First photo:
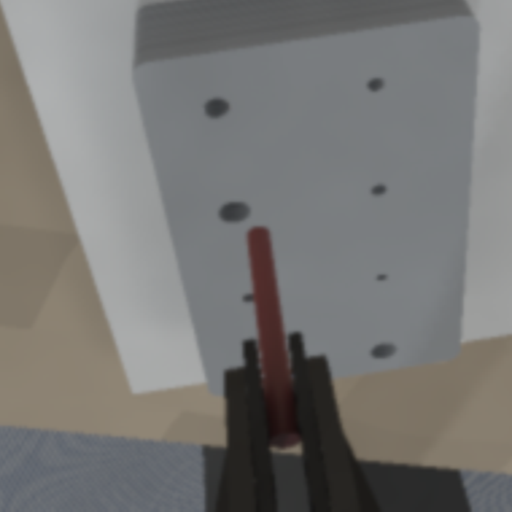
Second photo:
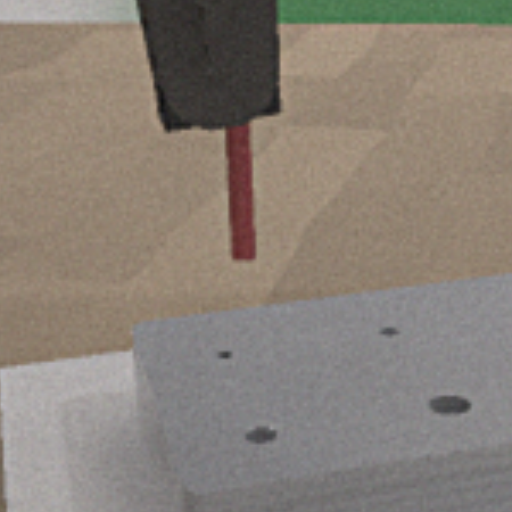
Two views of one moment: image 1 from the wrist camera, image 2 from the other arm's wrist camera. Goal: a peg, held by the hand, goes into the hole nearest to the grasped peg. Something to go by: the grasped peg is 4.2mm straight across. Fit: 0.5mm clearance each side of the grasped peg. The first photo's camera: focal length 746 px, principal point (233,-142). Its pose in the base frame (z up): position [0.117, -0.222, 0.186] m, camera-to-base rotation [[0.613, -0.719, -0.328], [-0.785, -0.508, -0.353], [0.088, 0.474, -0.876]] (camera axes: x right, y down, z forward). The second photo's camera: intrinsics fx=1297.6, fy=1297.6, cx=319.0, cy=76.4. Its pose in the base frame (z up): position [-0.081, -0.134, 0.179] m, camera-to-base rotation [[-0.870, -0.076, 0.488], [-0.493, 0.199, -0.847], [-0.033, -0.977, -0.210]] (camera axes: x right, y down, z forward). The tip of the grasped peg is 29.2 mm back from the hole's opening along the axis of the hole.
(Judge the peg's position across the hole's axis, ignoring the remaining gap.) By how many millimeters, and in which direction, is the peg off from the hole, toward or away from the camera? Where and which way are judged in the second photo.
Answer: 5 mm away from the camera
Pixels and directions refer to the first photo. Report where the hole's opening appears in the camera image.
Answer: (216,108)
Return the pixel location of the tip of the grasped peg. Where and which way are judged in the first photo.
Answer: (258,233)
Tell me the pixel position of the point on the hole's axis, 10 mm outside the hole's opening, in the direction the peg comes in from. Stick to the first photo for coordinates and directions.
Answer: (219,148)
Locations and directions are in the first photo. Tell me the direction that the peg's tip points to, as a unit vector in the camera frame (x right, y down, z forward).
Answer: [-0.09, -0.47, 0.88]
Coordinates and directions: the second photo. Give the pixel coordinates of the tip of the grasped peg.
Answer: (243,257)
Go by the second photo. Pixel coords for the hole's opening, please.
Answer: (260,434)
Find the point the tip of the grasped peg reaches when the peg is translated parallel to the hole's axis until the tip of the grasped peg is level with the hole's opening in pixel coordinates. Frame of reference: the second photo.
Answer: (251,421)
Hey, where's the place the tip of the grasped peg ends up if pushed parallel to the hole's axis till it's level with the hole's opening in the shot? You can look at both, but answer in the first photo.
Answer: (241,103)
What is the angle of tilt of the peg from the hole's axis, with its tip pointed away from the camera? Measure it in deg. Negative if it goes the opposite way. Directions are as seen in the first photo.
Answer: 0
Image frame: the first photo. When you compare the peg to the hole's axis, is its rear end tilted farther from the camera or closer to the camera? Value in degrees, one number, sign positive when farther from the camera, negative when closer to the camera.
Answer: 0
